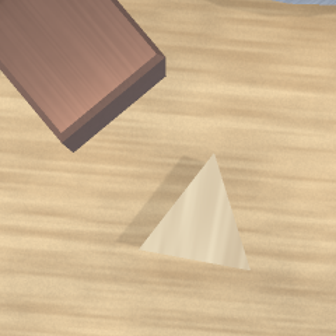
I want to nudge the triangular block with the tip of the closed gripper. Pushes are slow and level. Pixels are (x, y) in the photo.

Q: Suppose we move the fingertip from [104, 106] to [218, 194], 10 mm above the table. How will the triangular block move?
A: It slides, and turns clockwise by about 35° (seen from above).
